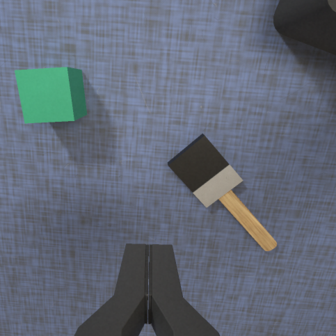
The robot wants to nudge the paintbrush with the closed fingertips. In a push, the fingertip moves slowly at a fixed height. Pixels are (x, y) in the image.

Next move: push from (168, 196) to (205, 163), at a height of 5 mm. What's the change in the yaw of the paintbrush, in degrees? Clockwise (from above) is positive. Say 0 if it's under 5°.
25
